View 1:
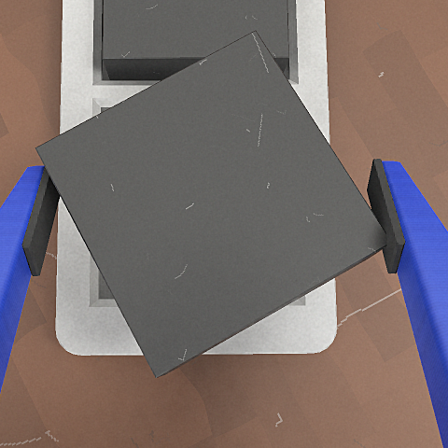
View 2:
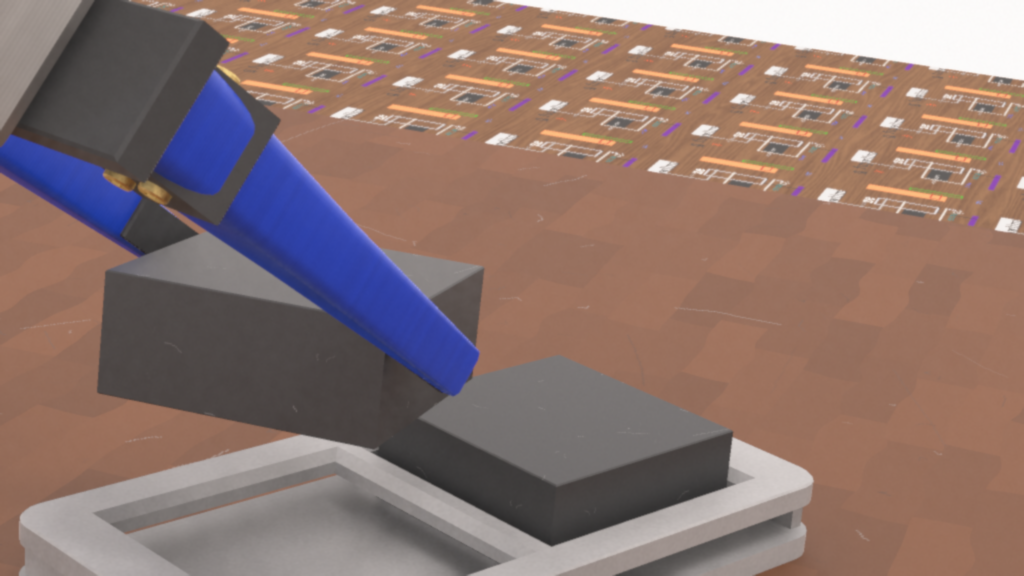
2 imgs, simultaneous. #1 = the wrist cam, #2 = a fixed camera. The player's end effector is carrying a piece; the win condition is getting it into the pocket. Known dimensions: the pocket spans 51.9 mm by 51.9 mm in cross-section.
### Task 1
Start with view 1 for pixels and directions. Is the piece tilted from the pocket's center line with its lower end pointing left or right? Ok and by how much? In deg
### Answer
Right, 3°
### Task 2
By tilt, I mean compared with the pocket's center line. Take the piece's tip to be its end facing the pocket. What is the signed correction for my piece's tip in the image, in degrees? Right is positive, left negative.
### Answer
-3°
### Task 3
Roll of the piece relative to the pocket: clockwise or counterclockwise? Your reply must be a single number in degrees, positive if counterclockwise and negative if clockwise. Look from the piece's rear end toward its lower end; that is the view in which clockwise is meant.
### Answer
29
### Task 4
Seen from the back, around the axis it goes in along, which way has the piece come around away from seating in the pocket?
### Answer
Counterclockwise
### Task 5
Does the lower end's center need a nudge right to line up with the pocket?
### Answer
No
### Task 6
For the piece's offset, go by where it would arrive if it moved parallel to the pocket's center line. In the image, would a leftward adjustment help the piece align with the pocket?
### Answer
Yes
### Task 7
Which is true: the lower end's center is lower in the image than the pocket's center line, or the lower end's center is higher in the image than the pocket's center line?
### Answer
Lower
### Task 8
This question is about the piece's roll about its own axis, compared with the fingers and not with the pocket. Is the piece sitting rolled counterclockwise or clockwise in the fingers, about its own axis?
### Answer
Counterclockwise
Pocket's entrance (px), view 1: [196, 199]
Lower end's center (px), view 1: [210, 217]
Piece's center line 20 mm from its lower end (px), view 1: [208, 194]
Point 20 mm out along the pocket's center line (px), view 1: [197, 185]
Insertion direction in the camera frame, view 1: [-0.01, 0.14, 0.99]
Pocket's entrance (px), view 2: [314, 532]
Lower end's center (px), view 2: [292, 386]
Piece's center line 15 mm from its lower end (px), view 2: [300, 300]
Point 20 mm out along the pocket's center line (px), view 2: [320, 427]
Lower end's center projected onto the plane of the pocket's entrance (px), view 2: [283, 549]
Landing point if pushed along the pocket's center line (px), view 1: [206, 232]
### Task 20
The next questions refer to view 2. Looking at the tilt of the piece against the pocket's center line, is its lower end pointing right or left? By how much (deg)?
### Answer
Left, 2°
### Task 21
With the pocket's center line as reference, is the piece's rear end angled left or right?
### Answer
Right
